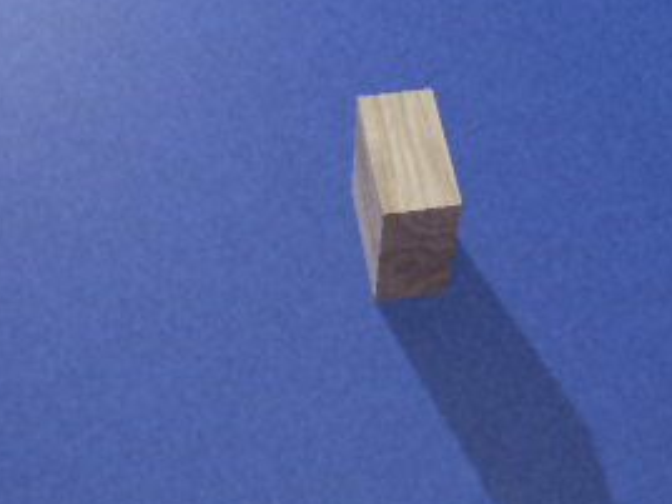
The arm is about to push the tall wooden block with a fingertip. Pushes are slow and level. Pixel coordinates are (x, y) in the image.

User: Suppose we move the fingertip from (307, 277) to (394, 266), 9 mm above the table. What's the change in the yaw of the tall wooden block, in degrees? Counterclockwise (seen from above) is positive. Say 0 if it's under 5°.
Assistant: 28
